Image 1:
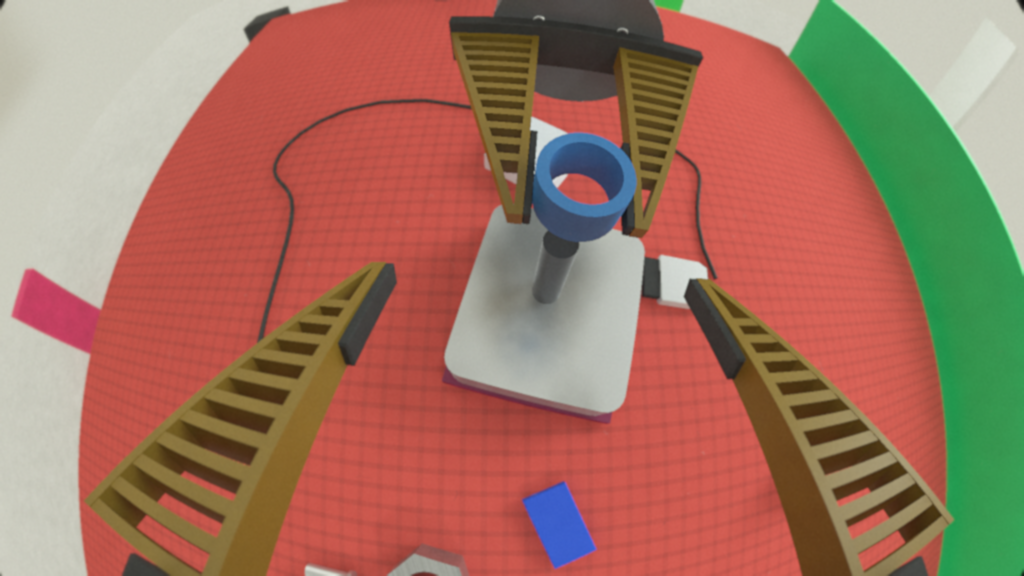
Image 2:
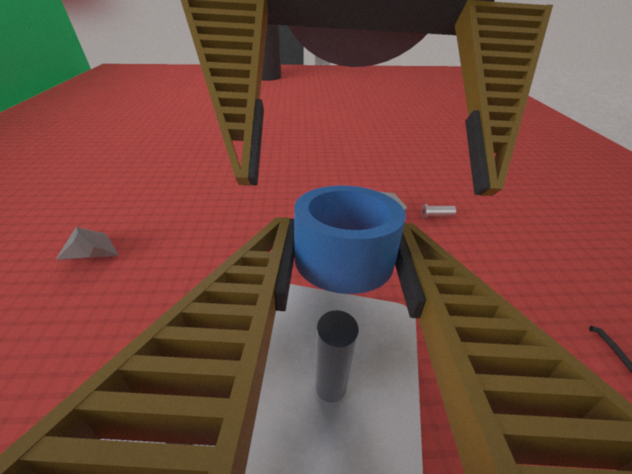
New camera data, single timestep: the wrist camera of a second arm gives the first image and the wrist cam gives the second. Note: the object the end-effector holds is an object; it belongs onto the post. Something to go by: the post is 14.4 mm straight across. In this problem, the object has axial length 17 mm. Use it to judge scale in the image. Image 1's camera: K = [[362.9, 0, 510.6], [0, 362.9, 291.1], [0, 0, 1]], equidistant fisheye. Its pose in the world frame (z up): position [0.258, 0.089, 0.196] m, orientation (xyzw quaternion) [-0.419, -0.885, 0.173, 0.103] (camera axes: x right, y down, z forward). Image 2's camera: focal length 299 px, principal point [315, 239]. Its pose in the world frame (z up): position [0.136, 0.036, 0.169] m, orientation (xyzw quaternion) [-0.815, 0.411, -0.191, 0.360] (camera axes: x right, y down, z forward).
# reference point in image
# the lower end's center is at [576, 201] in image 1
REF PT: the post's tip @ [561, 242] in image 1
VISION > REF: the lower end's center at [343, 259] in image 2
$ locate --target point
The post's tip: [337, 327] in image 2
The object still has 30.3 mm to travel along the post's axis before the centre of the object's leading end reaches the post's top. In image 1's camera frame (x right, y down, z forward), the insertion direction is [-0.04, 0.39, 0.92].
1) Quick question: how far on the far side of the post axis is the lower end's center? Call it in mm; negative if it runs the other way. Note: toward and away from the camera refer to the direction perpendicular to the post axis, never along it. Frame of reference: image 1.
-3.0
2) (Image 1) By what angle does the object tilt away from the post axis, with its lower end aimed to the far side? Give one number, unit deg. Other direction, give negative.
8
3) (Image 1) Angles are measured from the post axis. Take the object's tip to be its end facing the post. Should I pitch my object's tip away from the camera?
No.
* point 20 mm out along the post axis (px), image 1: [570, 212]
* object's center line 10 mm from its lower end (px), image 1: [582, 184]
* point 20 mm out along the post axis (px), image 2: [342, 291]
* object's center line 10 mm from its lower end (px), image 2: [346, 230]
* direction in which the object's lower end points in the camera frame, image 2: [-0.03, 0.83, 0.56]
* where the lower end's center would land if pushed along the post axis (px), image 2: [336, 319]
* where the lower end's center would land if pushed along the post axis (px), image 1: [561, 249]
